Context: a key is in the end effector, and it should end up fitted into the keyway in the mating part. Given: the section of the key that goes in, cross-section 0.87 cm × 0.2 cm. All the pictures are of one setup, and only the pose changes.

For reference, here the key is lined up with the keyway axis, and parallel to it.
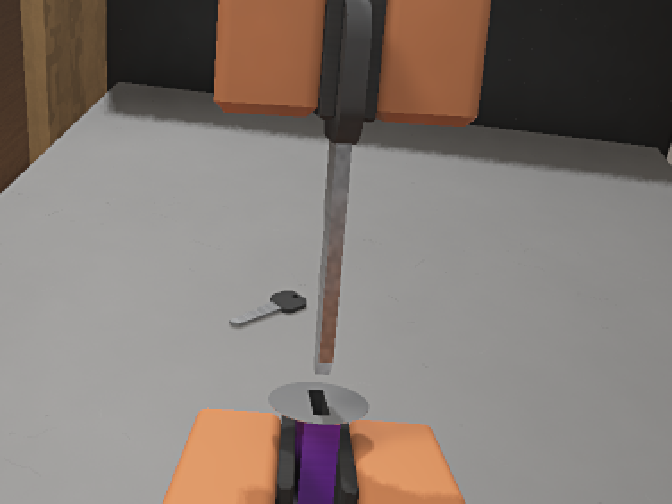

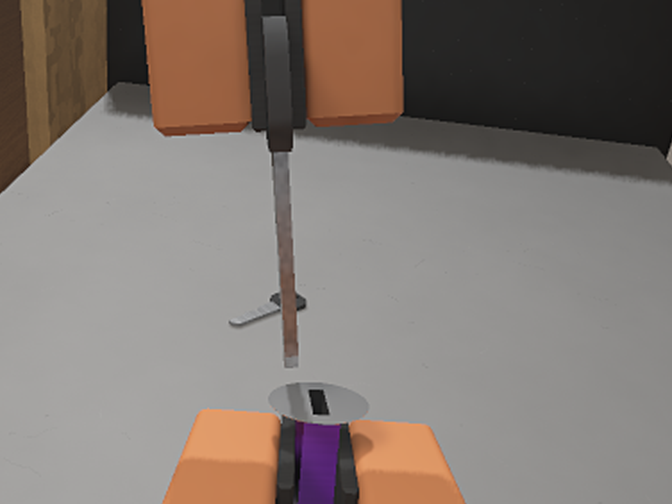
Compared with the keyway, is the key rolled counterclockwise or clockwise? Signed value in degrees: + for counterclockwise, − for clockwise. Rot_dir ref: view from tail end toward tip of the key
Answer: 0.0
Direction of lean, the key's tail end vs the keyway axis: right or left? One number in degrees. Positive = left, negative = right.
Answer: 6.8
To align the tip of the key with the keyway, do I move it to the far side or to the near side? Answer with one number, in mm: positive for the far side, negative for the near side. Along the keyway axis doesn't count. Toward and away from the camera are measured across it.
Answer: -6.7

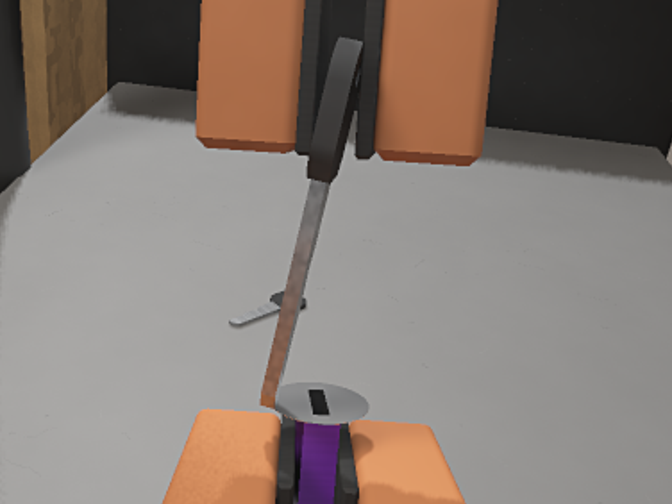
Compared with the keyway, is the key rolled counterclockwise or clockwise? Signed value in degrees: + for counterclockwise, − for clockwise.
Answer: -12.4
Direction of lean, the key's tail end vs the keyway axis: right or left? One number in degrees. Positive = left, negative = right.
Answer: -8.8
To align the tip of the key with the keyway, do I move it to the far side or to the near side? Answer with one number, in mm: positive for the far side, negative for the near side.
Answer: 2.8

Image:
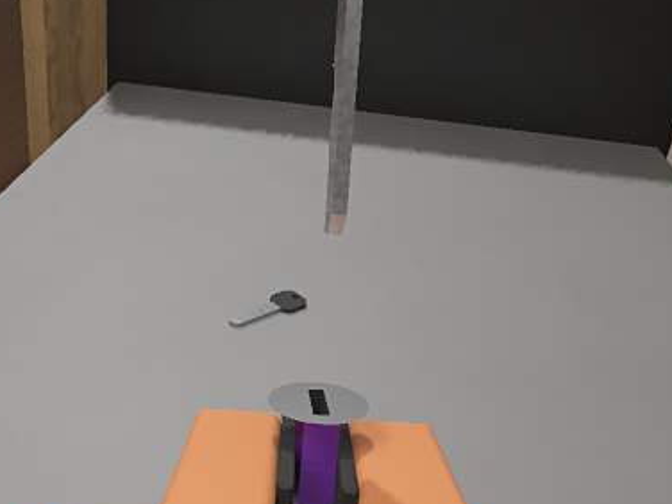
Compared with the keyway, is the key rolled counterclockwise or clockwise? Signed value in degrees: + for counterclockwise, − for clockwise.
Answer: 1.2
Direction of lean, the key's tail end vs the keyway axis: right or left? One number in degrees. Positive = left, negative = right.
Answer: 0.6
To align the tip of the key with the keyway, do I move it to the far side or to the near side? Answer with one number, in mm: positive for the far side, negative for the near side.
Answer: 0.0
